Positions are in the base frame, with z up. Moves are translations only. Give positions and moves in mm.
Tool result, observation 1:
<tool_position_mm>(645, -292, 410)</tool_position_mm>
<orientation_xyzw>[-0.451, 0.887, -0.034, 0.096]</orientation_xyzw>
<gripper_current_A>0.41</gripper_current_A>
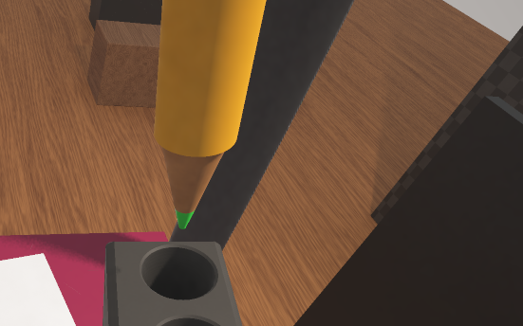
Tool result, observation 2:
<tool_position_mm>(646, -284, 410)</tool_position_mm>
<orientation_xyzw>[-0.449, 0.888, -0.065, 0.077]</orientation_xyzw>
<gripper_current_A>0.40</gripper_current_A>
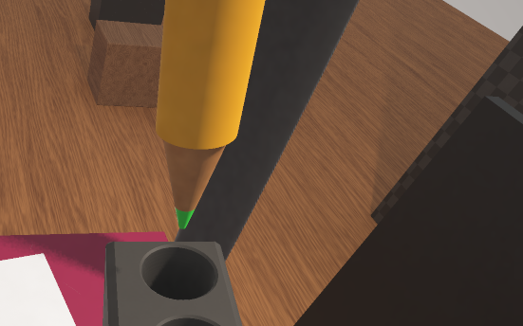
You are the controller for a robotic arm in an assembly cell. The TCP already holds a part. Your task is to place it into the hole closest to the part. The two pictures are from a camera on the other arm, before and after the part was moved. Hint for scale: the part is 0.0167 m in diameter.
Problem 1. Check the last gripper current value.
0.40 A

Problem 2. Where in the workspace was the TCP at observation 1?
(645, -292, 410)
